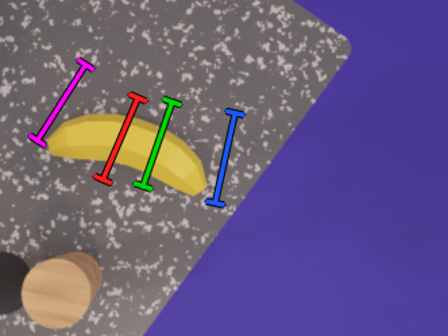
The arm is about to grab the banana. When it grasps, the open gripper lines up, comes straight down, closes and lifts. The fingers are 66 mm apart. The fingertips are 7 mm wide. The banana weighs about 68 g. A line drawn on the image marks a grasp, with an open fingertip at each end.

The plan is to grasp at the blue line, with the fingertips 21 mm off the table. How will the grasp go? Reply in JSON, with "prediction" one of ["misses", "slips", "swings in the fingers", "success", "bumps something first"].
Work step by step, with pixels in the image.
Open fingertips: (215, 203) and (235, 113)
Way in: clear.
Between the pads: nothing. They close 14 mm to the side of it.
Answer: {"prediction": "misses"}
